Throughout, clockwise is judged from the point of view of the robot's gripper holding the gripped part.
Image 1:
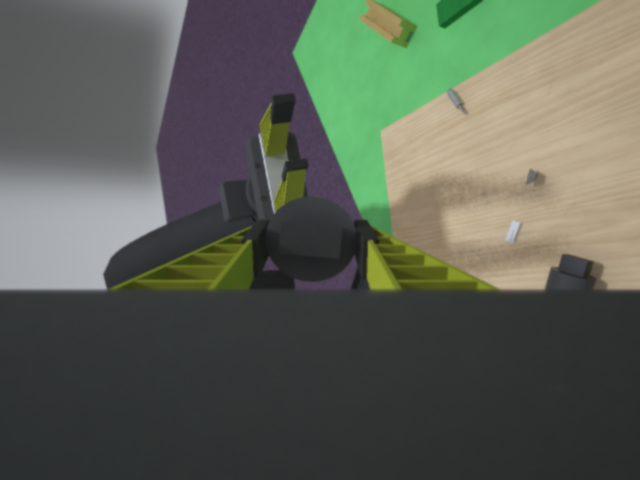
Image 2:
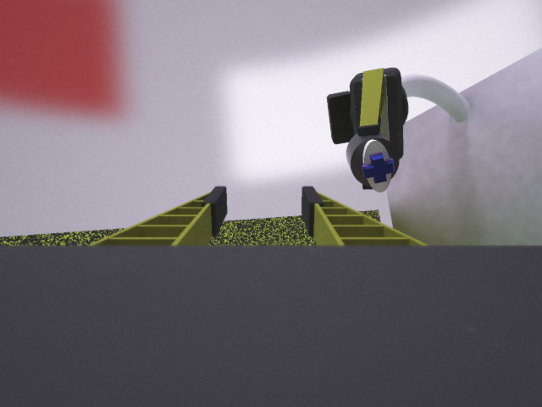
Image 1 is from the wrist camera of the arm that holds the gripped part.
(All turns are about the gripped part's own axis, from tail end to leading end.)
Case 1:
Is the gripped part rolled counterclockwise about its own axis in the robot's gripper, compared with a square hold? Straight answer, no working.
No
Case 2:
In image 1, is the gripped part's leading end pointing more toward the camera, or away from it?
Away
